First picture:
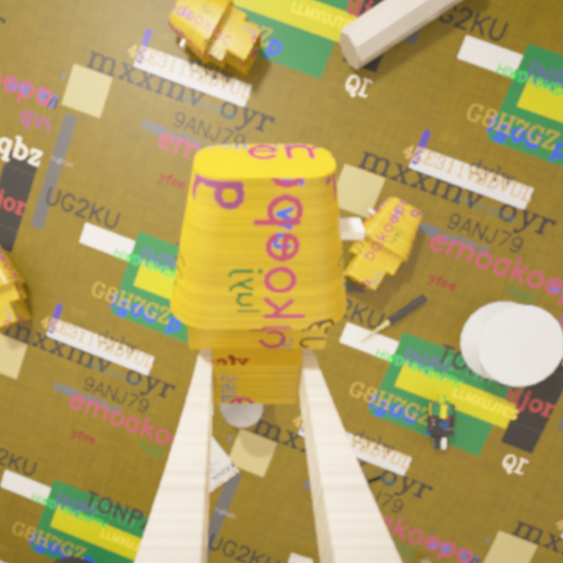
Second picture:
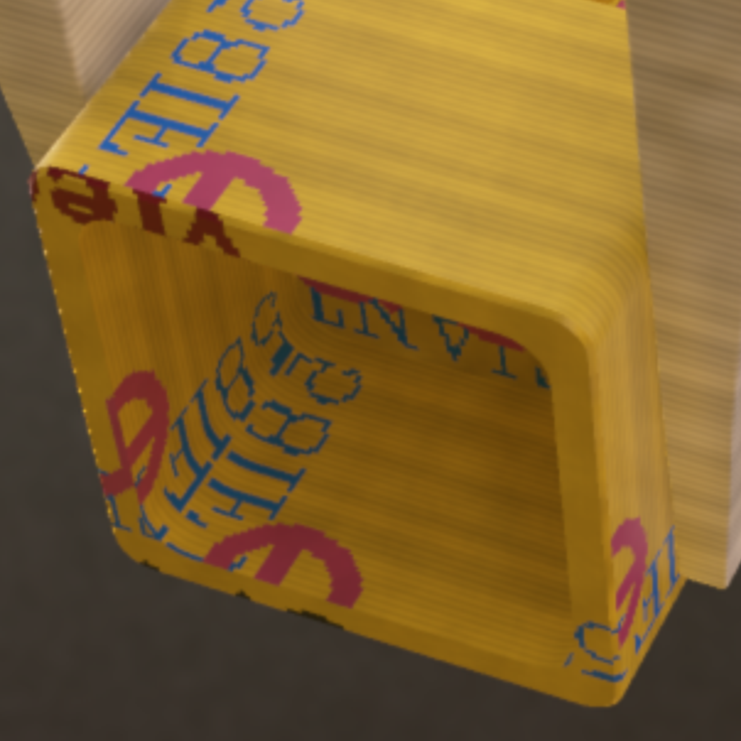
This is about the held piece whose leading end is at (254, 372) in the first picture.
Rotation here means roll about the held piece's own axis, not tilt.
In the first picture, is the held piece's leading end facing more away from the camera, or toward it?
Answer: Away
